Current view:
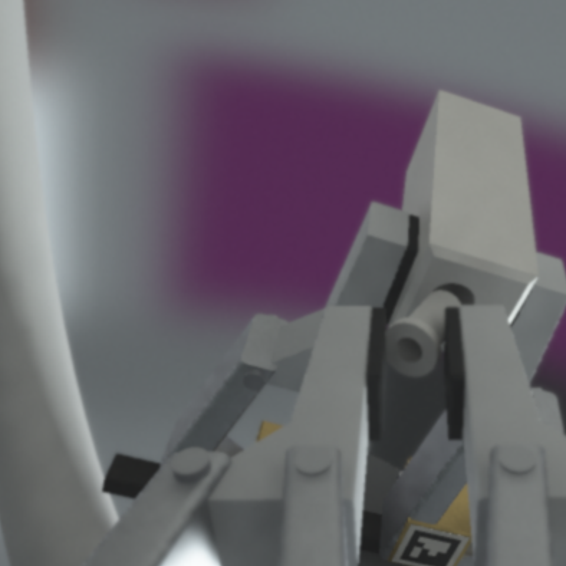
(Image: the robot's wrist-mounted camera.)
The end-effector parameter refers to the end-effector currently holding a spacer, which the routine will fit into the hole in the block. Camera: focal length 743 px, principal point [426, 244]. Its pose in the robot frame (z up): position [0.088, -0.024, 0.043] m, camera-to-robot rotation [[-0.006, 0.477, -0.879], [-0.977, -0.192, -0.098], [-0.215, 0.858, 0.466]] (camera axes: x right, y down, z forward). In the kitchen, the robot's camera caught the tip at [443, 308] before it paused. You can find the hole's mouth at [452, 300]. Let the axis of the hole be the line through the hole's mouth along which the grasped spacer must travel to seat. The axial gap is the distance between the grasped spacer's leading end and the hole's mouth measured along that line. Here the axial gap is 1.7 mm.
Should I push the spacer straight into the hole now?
No. Swing the spacer's rear end 19 deg right and 16 deg farther from the camera, pivoting on its tip. Shift the spacer 2 mm right and 1 mm closer to the camera. Then slide it straight in.
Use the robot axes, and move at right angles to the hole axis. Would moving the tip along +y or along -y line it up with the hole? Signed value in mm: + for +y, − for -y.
-1
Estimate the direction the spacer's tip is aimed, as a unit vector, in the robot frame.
[-0.93, -0.38, 0.03]
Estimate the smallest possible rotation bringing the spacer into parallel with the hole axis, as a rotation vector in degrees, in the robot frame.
[4, -11, -22]
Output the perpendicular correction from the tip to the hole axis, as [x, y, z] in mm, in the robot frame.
[0.2, -1.4, -1.0]
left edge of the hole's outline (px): [429, 299]
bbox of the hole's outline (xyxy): [429, 283, 475, 316]
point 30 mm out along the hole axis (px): [449, 430]
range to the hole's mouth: 14.0 cm
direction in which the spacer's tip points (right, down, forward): [0.37, -0.34, 0.86]
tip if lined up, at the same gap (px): [452, 306]
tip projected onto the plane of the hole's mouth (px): [443, 302]
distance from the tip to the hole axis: 2 mm
